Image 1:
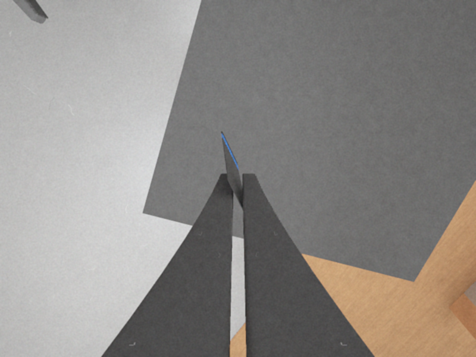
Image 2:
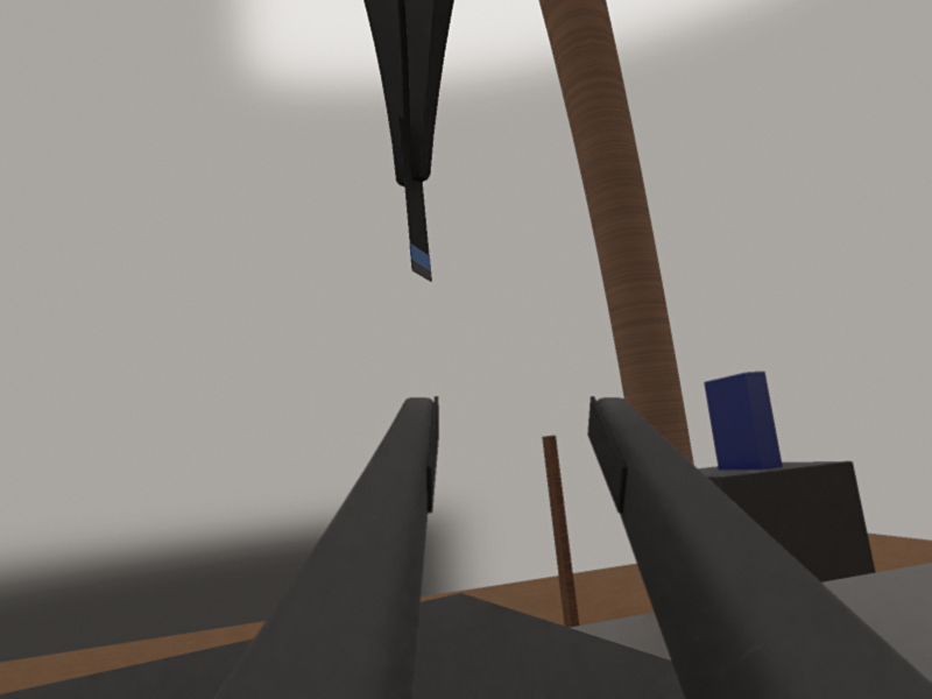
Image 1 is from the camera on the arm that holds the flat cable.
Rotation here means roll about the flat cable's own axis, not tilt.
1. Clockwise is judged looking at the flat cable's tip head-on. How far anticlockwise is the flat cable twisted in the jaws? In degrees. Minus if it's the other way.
-24
